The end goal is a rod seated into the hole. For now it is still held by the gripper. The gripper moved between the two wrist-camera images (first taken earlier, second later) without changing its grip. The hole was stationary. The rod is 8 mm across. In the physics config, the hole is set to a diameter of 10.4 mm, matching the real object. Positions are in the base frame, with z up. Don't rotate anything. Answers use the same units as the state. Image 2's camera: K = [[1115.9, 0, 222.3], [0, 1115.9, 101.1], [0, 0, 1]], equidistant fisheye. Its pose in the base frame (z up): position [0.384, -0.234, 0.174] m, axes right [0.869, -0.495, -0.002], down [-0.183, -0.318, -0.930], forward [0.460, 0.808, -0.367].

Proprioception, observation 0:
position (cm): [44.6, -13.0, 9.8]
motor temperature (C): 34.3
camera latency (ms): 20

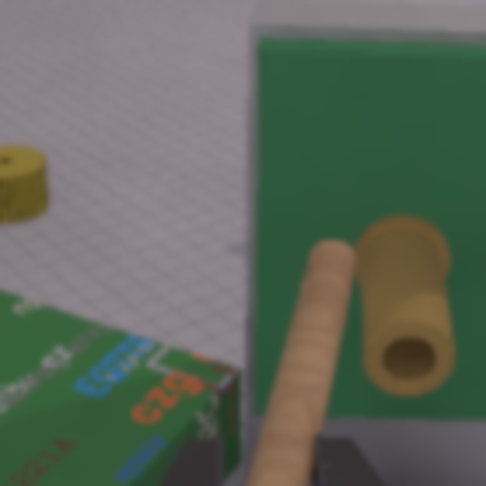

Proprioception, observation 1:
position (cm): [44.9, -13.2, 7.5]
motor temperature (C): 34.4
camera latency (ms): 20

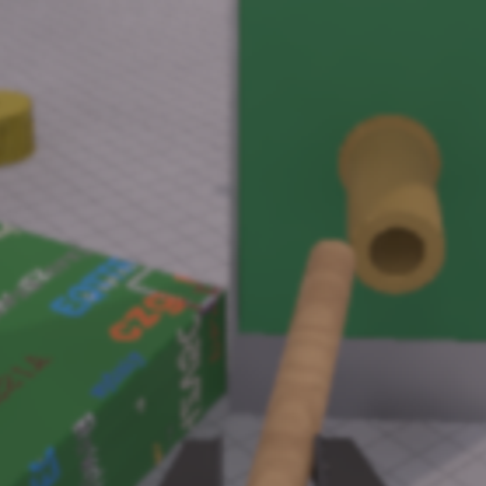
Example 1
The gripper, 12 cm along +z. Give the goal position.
[44.9, -13.2, 19.5]
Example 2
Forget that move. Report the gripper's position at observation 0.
[44.6, -13.0, 9.8]
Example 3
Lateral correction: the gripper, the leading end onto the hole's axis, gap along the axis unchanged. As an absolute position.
[45.8, -13.9, 7.3]
